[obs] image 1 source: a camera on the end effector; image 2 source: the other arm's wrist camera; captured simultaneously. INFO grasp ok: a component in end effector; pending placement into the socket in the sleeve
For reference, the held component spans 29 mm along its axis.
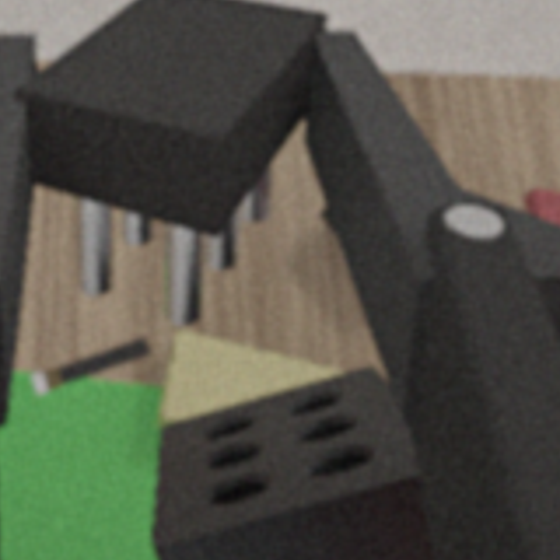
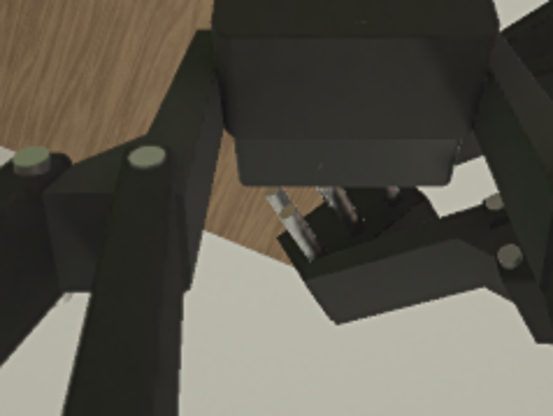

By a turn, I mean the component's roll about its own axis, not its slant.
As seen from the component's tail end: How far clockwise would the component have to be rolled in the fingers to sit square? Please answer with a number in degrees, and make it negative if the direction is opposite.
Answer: -27.9
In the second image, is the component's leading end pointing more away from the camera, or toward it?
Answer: Toward
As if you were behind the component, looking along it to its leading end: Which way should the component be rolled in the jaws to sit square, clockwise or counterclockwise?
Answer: Counterclockwise
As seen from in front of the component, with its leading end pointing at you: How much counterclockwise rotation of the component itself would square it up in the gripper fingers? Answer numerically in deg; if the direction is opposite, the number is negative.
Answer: -27.9
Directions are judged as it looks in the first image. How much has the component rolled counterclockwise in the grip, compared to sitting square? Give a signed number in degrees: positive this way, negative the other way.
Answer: -27.9
